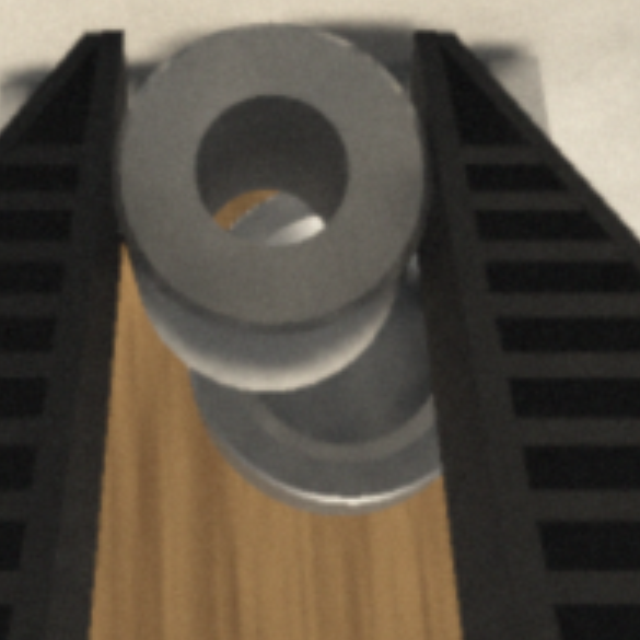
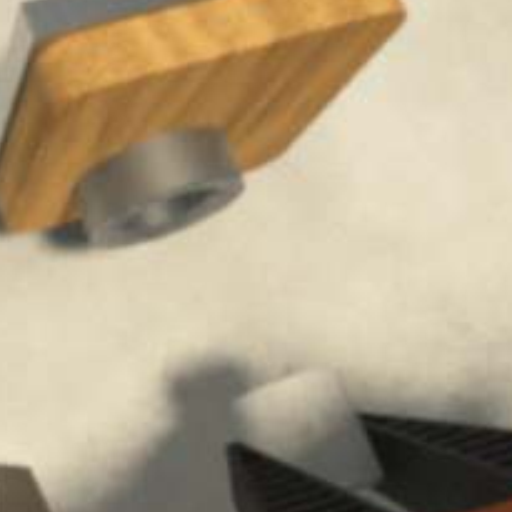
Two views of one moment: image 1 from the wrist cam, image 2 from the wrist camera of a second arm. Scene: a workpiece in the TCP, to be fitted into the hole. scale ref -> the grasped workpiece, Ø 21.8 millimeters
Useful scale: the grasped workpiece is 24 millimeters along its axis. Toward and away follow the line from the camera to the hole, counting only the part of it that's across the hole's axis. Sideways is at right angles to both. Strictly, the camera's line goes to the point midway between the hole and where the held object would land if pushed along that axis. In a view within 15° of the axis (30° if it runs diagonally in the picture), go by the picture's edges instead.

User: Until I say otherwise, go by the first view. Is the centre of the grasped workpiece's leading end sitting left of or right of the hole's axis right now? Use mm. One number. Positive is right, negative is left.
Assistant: -9

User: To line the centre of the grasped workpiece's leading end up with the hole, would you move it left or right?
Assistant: right

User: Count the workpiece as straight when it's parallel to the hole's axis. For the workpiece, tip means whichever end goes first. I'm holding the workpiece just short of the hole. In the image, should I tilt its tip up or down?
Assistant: Down

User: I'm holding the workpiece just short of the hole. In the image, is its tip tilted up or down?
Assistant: Up

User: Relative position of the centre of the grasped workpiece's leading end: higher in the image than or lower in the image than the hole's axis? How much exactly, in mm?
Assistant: 3 mm lower

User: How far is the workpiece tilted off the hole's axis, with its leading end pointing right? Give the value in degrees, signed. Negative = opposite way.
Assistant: 0
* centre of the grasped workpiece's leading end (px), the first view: (266, 252)
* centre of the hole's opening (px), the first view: (343, 333)
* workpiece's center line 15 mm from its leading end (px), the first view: (269, 203)
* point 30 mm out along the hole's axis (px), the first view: (363, 259)
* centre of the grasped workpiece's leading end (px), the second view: (283, 386)
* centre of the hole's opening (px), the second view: (167, 216)
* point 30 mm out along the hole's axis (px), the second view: (217, 346)
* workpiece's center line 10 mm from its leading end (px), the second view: (302, 432)
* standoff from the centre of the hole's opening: 42 mm
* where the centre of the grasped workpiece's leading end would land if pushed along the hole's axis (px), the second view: (209, 202)
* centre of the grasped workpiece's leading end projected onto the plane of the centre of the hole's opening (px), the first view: (261, 358)

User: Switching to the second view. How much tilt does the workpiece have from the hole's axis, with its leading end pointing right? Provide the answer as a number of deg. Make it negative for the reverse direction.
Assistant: -1
